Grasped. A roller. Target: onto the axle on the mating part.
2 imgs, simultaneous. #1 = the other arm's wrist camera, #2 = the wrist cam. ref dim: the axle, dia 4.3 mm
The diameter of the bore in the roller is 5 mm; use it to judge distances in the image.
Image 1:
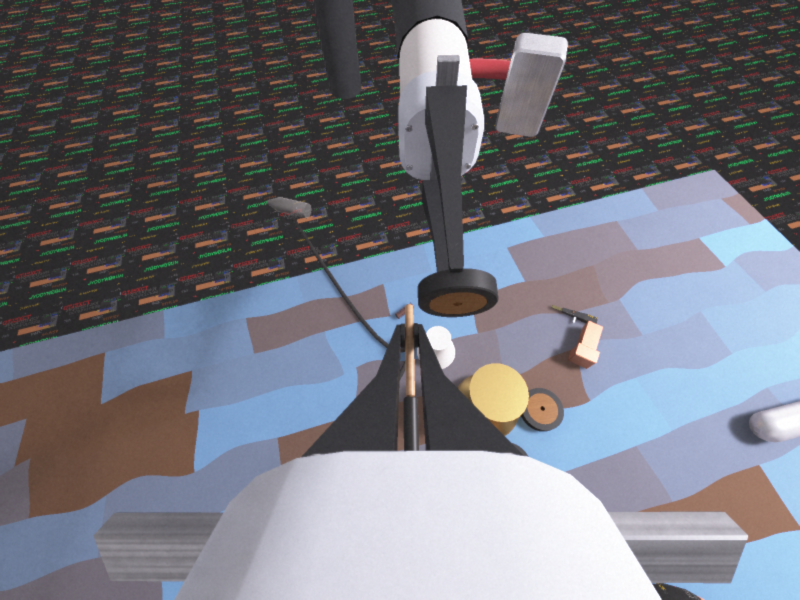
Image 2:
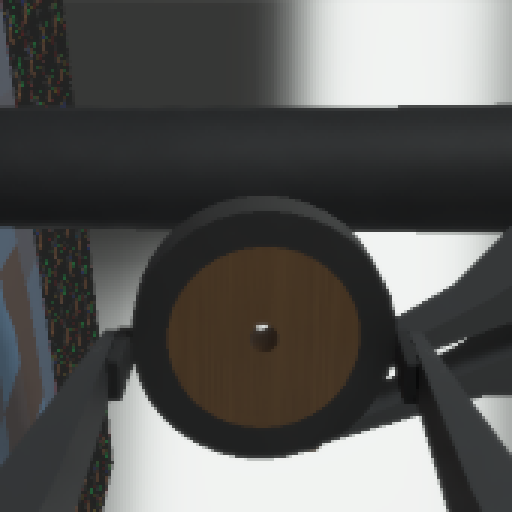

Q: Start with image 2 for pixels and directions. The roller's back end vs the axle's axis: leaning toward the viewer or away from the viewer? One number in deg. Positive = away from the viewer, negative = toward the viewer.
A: 0
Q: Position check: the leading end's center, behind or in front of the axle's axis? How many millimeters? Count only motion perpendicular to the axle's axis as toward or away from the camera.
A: in front, 28.5 mm
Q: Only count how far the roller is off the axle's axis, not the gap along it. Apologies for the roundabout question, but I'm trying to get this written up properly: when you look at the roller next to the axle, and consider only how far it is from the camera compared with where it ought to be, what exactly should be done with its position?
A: Move it farther from the camera
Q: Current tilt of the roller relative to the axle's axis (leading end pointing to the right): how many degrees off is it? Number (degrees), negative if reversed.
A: -2
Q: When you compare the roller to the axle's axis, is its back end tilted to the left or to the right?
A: right
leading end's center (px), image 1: (457, 304)
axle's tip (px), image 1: (408, 304)
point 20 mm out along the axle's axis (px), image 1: (408, 272)
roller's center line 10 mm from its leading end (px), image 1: (456, 288)
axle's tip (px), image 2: (311, 444)
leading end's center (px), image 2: (260, 316)
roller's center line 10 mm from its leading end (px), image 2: (263, 337)
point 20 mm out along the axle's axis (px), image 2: (318, 499)
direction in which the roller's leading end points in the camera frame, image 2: [-0.04, -0.27, 0.96]
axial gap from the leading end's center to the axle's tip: 4.4 mm
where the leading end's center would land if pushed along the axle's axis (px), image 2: (260, 307)
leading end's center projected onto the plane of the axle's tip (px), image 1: (458, 311)
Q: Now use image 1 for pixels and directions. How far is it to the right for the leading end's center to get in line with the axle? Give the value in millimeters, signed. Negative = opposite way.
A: -26.8
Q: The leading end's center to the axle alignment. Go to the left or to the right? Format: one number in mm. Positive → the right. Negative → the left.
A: -26.8
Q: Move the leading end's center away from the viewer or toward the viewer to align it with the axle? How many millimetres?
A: toward, 12.1 mm
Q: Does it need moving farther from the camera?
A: No.
